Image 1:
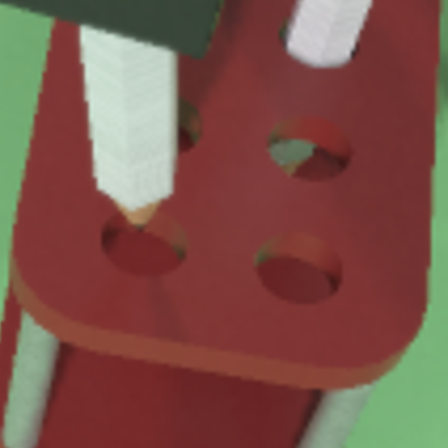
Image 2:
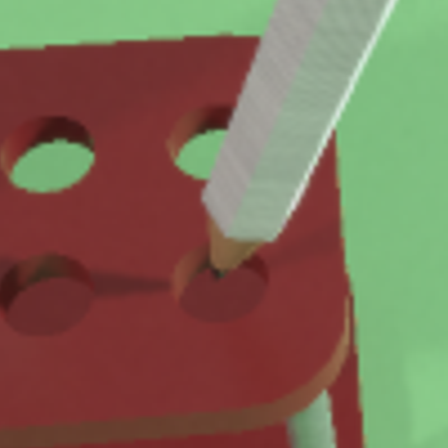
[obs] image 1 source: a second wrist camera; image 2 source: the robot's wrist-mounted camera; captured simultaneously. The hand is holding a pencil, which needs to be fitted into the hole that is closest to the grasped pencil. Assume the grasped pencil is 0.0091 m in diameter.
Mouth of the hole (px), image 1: [144, 241]
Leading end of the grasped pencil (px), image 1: [139, 227]
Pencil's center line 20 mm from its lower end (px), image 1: [136, 160]
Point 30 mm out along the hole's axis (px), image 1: [190, 70]
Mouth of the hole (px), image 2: [220, 281]
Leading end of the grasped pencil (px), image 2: [216, 276]
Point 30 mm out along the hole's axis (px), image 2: [180, 105]
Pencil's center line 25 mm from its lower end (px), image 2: [265, 163]
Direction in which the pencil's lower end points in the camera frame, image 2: [-0.34, 0.35, 0.87]
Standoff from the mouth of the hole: 2.4 mm
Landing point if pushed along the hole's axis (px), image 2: [219, 288]
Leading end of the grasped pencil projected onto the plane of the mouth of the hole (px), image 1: [136, 239]
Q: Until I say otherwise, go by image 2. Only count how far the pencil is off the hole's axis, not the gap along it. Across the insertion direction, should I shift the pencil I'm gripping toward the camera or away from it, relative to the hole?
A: I should shift it away from the camera.
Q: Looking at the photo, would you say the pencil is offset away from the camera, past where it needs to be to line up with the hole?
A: No
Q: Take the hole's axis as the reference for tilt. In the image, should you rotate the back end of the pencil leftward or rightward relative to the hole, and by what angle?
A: Leftward, 15°
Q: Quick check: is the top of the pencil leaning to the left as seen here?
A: No.
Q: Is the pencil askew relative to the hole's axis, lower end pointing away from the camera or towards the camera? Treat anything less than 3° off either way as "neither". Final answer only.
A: Away
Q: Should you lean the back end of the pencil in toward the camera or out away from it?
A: away
